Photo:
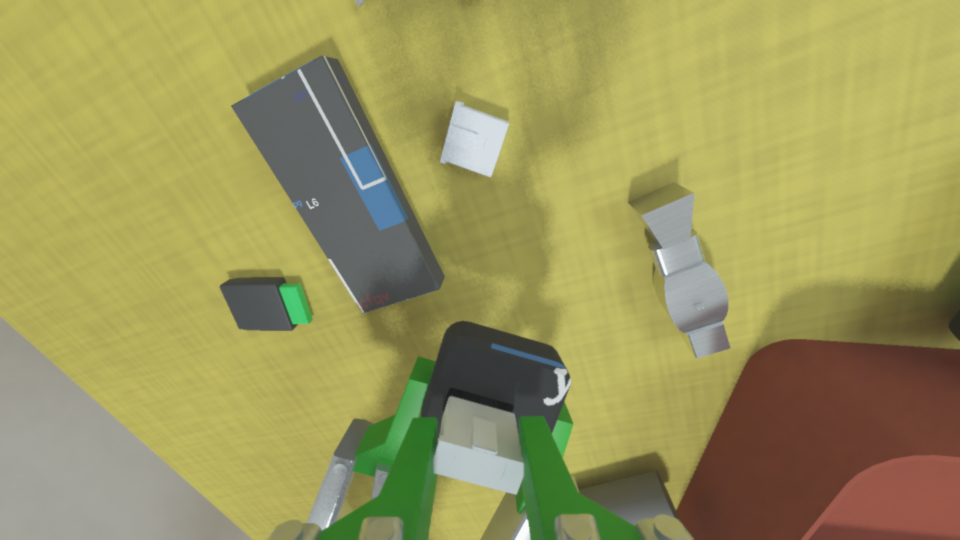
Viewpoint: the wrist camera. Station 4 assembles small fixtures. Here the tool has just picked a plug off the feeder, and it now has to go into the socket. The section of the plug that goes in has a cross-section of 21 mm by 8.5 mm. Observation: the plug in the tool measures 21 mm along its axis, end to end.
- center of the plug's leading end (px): (478, 416)
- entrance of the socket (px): (478, 408)
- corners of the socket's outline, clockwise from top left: (449, 386), (514, 404), (506, 429), (441, 411)
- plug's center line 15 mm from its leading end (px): (478, 450)
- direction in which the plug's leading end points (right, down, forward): [0.00, -0.18, 0.98]
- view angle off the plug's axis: 34°
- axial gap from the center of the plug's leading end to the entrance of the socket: 0.26 cm
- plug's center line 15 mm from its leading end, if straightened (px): (478, 451)
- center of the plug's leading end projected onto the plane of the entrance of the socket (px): (478, 411)
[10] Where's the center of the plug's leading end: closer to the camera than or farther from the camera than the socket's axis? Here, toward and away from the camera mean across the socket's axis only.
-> farther
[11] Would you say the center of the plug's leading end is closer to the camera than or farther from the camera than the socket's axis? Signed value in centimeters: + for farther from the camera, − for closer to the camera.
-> 0.12
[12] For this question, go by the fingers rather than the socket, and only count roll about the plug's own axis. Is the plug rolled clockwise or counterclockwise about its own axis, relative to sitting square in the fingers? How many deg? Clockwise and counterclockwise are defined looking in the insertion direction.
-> 17° clockwise
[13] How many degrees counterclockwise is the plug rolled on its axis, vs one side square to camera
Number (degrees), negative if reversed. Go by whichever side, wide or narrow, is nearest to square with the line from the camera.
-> -17
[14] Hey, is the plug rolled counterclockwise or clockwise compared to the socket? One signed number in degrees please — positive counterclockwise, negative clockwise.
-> 0
